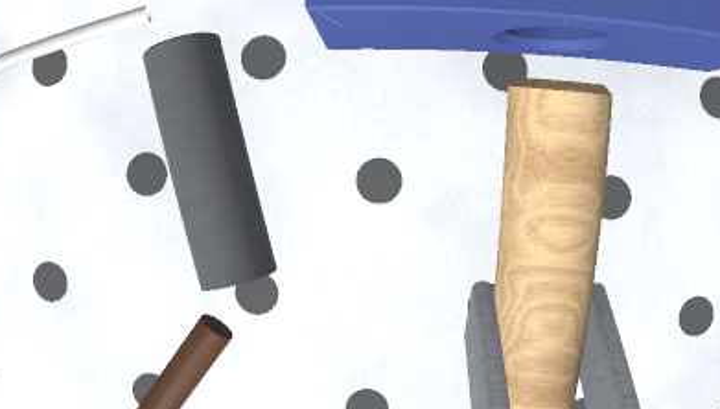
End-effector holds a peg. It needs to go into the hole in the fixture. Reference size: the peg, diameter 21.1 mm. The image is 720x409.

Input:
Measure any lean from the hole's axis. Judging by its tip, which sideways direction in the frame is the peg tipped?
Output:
Right
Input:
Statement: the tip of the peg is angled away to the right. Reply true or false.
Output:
true
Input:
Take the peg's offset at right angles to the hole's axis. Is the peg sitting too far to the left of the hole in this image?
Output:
No
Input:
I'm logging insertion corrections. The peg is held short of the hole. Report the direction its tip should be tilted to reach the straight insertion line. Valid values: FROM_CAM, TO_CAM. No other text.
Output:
FROM_CAM
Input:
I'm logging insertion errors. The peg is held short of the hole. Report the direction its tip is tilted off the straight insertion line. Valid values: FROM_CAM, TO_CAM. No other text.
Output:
TO_CAM
